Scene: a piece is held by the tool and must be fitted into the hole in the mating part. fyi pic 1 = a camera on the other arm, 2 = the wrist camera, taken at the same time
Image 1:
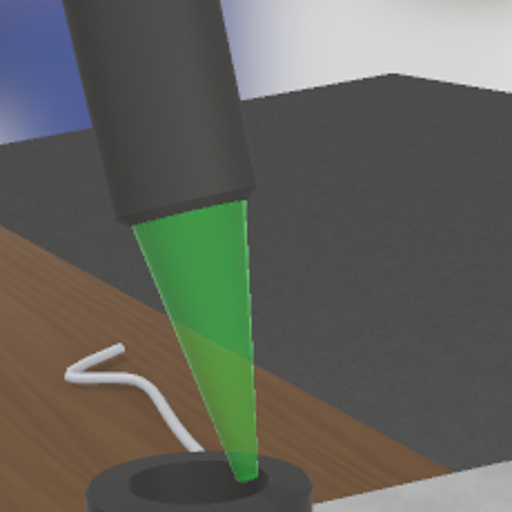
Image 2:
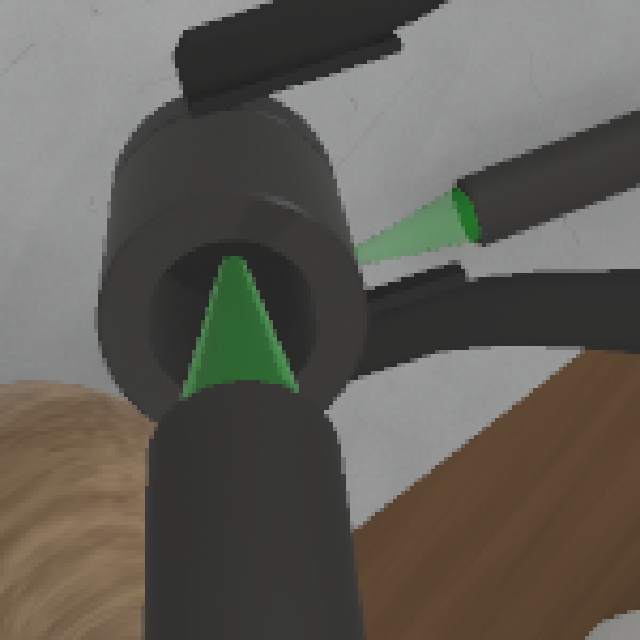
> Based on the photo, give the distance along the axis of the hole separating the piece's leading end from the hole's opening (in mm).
0.6 mm

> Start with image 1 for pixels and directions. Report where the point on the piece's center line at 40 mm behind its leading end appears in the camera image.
[161, 94]

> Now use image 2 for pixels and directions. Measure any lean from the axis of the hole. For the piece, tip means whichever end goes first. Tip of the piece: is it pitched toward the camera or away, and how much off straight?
Toward, 11°

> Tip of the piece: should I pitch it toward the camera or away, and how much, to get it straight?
Away, 11°

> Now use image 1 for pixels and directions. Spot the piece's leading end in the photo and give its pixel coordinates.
[247, 478]

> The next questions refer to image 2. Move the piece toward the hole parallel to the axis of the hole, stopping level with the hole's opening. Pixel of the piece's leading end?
[233, 265]

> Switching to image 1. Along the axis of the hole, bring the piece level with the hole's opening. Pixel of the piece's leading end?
[247, 483]

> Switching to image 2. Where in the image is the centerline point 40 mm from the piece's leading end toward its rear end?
[249, 550]

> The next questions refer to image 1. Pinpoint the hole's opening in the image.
[198, 481]

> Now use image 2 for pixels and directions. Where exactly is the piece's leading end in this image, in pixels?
[233, 267]

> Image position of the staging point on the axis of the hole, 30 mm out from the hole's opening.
[243, 462]

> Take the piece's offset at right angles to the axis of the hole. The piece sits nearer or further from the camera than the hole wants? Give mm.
Nearer, 5.5 mm.

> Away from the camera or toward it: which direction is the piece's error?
Toward the camera.

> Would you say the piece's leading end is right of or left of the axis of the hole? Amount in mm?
Right, 0.4 mm

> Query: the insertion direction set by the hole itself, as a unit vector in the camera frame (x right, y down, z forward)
[-0.02, -0.34, 0.94]

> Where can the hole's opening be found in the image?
[232, 322]

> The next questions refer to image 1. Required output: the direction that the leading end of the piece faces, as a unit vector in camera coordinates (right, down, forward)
[0.22, 0.95, 0.21]

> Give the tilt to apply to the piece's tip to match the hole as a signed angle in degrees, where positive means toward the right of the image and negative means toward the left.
-11°

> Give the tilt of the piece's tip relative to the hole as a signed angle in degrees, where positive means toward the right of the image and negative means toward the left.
+11°
